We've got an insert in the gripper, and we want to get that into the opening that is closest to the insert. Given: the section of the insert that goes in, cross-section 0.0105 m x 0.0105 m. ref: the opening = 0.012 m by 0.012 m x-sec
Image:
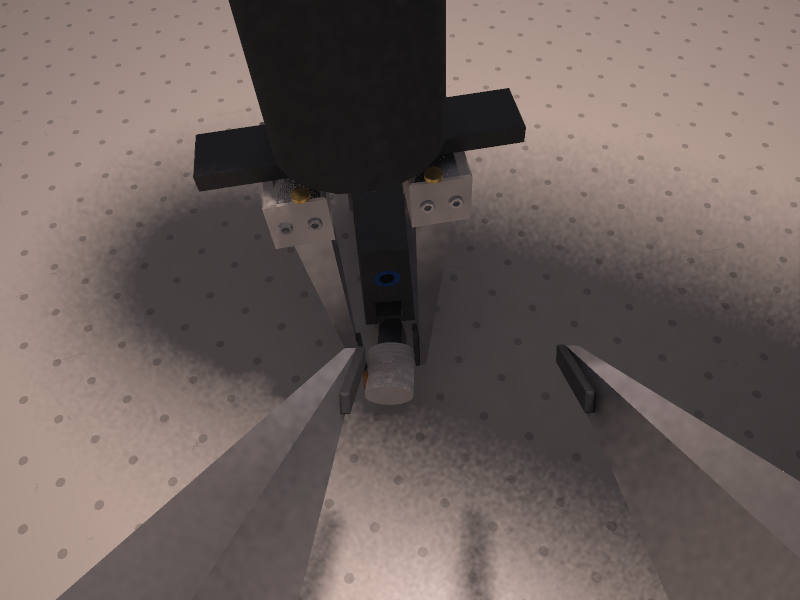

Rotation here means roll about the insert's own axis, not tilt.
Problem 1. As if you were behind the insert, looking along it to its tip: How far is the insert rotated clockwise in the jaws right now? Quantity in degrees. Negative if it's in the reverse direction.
-8
